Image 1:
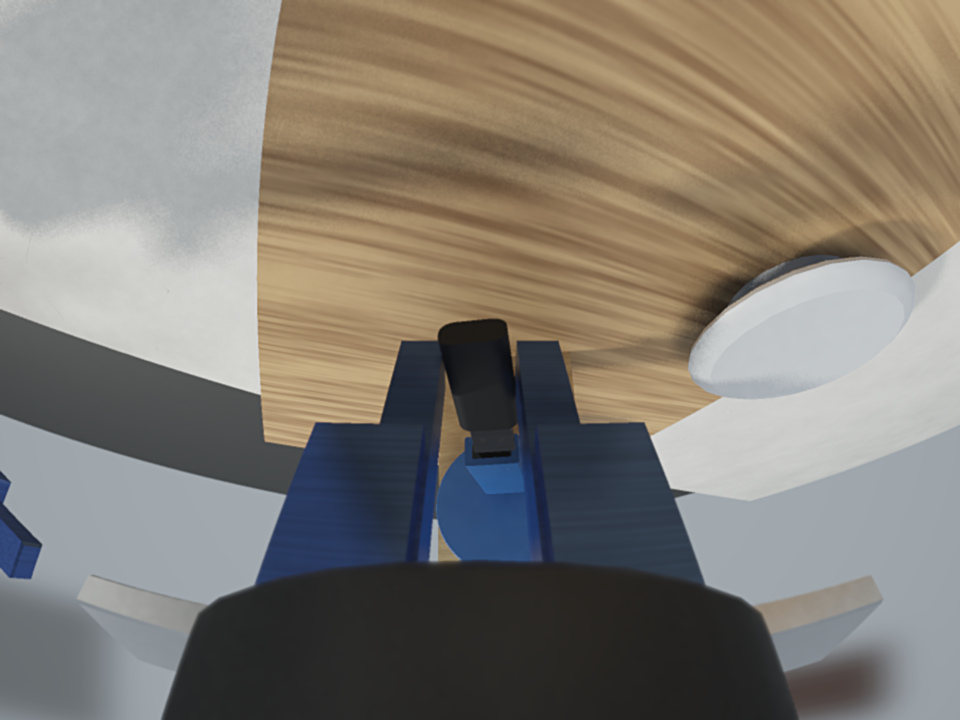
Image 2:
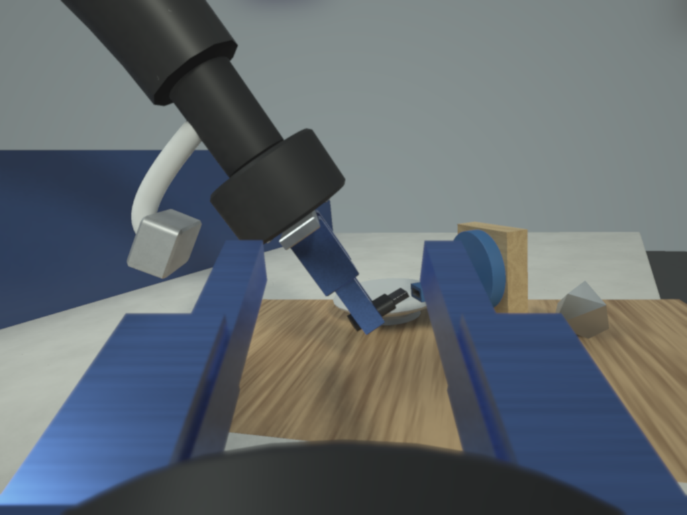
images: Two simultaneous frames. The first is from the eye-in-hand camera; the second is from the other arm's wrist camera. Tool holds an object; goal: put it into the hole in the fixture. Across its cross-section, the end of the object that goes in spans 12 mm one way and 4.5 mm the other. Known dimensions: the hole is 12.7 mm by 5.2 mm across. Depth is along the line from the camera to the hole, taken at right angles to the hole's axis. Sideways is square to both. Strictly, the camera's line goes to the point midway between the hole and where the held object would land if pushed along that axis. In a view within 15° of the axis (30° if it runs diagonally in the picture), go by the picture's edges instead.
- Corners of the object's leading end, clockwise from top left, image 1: [475, 442], [514, 439], [514, 450], [475, 453]
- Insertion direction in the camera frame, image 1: [0.17, 0.47, 0.87]

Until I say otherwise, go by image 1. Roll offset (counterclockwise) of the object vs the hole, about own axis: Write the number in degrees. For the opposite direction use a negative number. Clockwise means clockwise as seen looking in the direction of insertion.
0
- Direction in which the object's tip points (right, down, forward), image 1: [0.15, 0.76, 0.63]

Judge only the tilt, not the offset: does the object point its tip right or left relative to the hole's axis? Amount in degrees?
Left, 9 degrees

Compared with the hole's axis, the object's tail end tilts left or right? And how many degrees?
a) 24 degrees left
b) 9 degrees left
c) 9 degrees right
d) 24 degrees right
c
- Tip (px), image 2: [405, 291]
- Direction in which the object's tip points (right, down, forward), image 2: [0.86, -0.49, 0.14]
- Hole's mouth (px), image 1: [491, 449]

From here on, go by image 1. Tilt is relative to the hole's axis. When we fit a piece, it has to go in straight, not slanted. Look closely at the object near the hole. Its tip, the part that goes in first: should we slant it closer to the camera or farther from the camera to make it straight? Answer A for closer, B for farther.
B

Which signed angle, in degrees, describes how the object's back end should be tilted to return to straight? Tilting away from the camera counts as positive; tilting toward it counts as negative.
-20°
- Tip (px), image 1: [495, 446]
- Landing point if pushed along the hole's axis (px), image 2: [414, 290]
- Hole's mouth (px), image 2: [415, 292]

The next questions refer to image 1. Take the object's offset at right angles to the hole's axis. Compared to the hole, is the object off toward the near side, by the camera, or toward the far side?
Toward the near side, 2.0 mm.
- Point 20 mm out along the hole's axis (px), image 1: [480, 428]

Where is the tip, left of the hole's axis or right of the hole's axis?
Right
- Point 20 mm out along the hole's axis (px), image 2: [389, 297]
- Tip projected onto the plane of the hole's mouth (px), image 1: [498, 453]

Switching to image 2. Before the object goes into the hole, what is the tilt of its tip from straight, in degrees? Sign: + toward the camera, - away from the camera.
+8°

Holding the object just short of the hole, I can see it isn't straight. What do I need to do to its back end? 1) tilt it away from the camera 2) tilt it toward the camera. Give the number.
2
